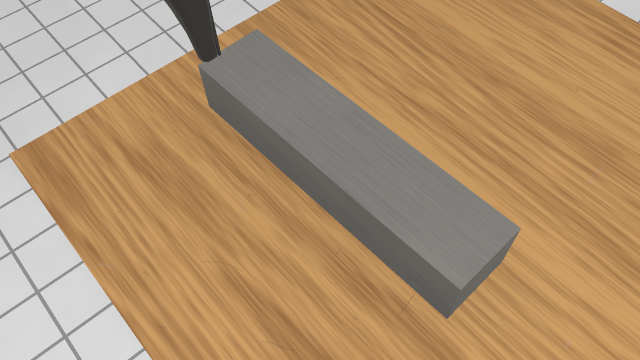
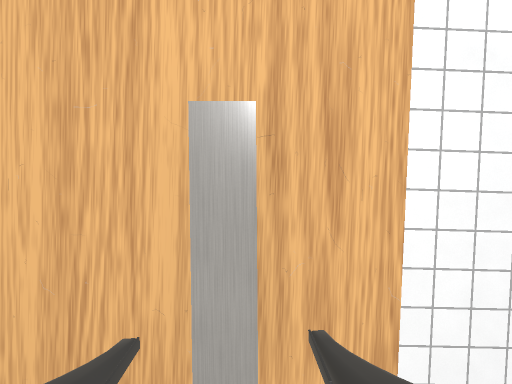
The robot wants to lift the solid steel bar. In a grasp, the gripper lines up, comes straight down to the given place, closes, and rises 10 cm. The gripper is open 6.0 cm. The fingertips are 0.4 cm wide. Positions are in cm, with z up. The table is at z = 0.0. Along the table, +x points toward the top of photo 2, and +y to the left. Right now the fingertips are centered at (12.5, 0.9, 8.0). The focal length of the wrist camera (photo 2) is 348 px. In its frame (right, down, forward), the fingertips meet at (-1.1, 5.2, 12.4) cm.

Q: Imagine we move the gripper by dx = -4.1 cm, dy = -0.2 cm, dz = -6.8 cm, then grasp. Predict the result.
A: It swings in the fingers, since they grip too far from its center of mass.

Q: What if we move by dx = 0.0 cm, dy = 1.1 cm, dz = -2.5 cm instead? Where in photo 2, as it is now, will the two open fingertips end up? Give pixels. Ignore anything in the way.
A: (132, 315) and (272, 309)

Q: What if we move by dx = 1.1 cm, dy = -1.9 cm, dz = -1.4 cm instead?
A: (200, 298) and (350, 292)
